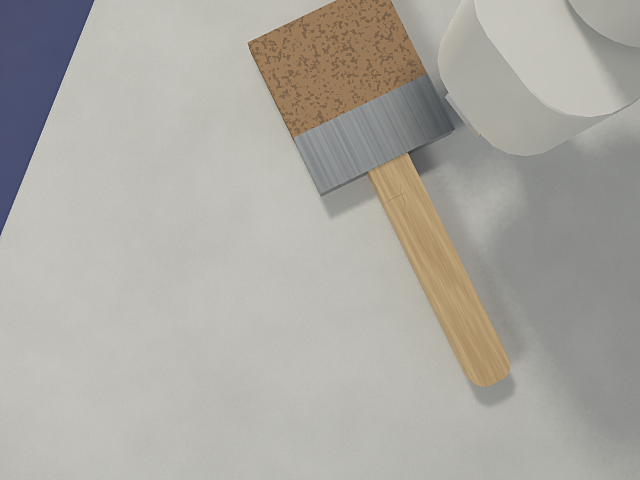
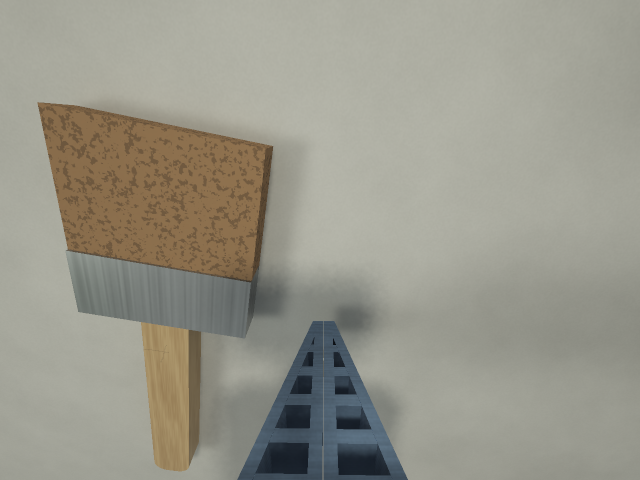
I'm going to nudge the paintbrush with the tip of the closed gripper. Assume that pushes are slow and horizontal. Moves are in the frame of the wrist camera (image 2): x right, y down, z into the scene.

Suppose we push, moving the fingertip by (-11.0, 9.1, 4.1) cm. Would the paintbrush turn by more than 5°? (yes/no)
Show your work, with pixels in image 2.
The push goes from (323, 334) to (124, 470).
In image 2, it goes mostly left.
The center of mass is at (172, 301). Projected to the push's height, it's at (168, 305).
The push's line passes below the center of mass.
Pushing left, below the center of mass, turns it clockwise.
Answer: yes

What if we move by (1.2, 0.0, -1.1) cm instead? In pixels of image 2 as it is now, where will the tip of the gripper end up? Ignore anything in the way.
(356, 345)
